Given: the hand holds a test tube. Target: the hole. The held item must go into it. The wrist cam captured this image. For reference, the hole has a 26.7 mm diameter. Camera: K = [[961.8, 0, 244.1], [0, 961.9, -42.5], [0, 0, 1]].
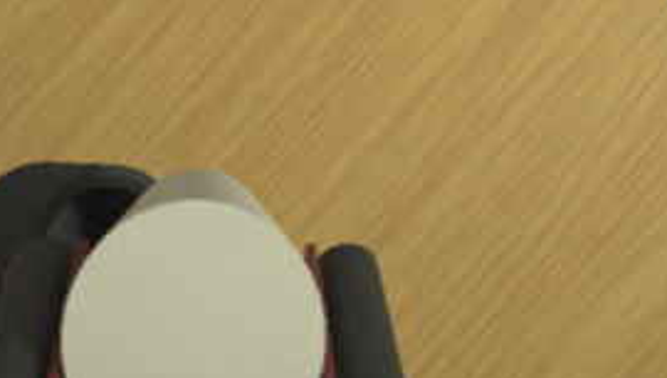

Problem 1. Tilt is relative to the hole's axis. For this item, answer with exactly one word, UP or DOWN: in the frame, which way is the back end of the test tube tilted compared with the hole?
DOWN
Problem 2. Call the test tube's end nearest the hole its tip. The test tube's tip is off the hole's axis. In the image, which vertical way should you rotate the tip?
Down
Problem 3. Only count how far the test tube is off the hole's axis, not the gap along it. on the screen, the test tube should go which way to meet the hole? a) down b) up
a
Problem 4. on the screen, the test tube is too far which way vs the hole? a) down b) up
b
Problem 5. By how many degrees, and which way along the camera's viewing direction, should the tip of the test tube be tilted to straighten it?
29° toward the camera
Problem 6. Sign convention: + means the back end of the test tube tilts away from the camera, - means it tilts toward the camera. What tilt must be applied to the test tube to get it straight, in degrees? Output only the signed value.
+29
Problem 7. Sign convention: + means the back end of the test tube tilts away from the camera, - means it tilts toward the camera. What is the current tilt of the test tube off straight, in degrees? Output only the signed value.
-29
